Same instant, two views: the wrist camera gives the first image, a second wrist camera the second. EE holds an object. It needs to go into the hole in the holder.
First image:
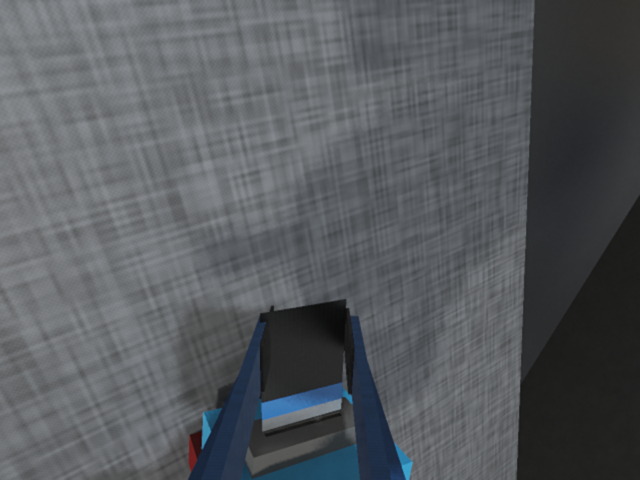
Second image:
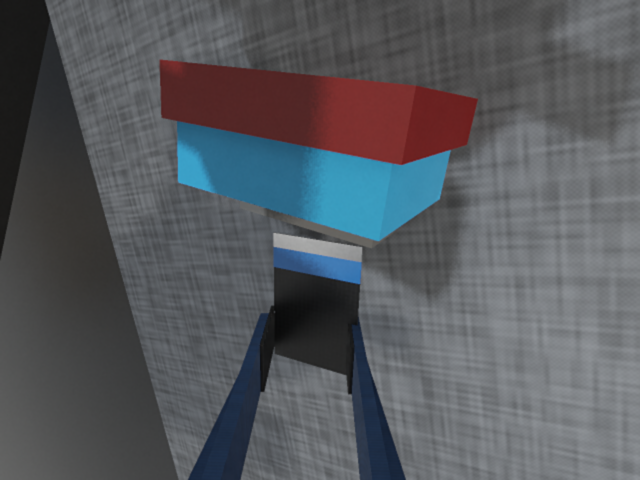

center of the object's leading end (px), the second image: (316, 239)
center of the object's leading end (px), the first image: (303, 419)
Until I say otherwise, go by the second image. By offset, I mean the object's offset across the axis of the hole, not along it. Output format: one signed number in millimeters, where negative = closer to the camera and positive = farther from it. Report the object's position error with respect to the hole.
-3.4
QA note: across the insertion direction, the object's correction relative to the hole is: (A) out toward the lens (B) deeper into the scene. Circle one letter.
B
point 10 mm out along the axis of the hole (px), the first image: (308, 395)
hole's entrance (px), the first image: (305, 423)
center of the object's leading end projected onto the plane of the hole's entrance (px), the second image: (317, 224)
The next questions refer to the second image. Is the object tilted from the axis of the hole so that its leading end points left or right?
left
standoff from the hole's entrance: 4.1 mm
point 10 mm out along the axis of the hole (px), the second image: (310, 254)
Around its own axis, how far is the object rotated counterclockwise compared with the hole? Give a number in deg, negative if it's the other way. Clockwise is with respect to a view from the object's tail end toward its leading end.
-5.6
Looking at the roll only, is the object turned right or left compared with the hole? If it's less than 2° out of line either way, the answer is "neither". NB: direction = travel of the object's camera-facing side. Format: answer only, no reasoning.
right
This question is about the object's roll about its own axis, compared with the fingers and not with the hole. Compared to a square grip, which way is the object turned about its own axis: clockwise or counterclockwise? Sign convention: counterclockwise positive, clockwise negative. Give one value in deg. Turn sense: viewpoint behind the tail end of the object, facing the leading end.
23.9
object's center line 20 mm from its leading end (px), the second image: (314, 308)
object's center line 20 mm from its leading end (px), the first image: (304, 363)
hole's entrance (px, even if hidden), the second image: (314, 220)
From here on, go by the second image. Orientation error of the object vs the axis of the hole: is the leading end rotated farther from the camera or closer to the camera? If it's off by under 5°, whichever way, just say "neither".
neither
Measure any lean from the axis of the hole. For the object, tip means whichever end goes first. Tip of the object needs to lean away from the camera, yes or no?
No
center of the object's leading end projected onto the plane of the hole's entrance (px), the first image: (301, 430)
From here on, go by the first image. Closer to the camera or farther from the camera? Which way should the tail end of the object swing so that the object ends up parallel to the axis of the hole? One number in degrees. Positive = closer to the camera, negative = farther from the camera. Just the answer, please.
-3.9
